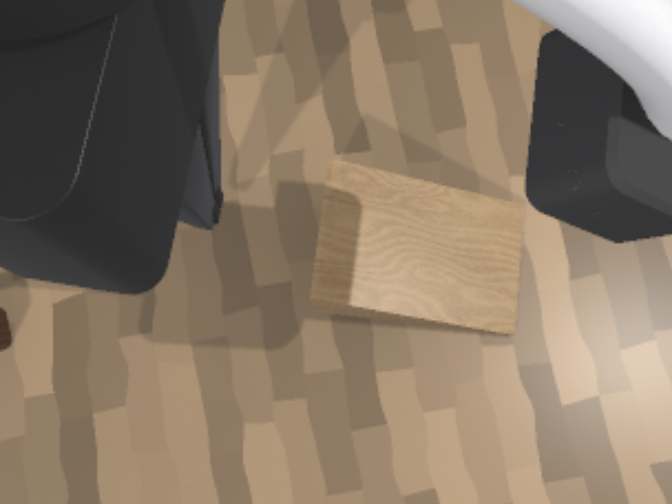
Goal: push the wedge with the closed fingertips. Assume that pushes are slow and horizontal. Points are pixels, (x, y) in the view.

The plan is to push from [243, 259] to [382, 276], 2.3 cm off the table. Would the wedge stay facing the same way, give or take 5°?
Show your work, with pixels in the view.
In the view, it goes mostly right.
The center of mass is at [393, 249]. Projected to the push's height, it's at [397, 240].
The push's line passes below the center of mass.
Pushing right, below the center of mass, turns it counterclockwise.
Answer: No
